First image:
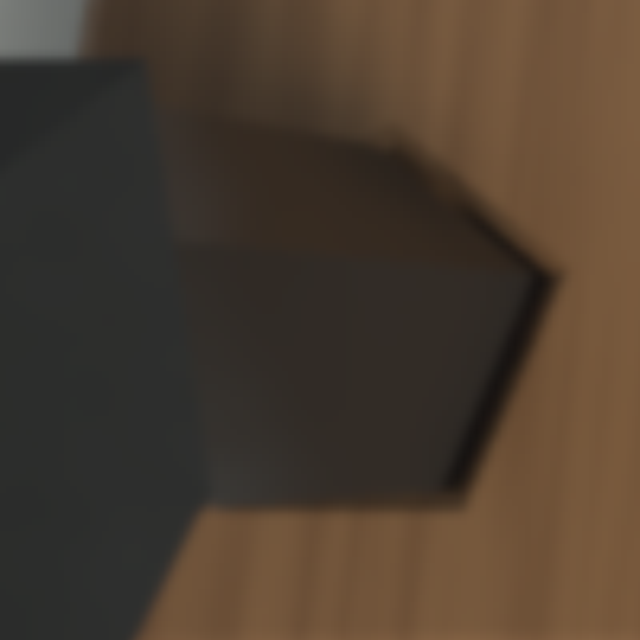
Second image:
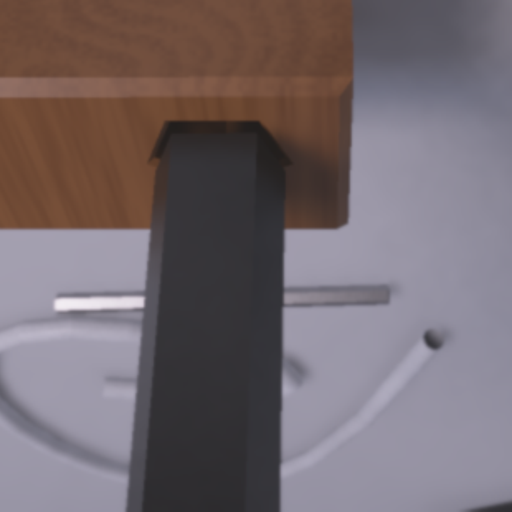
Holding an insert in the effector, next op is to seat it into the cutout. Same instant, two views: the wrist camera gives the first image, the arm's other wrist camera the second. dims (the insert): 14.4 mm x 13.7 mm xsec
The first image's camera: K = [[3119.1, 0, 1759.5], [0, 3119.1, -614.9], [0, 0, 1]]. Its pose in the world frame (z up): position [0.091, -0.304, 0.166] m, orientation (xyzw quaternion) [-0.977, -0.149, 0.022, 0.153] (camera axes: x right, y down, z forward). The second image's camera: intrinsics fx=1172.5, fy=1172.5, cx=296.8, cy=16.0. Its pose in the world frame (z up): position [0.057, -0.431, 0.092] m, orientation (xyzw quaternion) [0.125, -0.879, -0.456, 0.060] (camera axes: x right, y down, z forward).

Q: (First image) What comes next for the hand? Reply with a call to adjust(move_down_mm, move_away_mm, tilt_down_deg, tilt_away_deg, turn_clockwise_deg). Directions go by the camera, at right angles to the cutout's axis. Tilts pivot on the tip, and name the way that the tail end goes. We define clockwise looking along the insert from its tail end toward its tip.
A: adjust(0.0, -0.1, 0, 0, 0)
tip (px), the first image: (350, 333)
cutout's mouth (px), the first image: (364, 333)
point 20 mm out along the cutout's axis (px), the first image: (124, 324)
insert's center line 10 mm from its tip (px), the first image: (238, 328)
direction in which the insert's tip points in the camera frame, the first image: [0.00, 0.31, 0.95]
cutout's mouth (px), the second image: (218, 152)
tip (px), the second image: (218, 161)
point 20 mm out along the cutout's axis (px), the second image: (208, 330)
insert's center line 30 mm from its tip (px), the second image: (203, 444)
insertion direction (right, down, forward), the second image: [0.01, -0.82, 0.58]
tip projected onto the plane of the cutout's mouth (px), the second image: (219, 152)
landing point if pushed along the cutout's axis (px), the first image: (361, 333)
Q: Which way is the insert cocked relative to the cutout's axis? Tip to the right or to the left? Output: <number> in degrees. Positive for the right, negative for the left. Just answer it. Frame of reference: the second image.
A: 0
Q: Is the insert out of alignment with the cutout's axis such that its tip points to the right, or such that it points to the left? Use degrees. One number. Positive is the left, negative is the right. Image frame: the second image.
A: 0
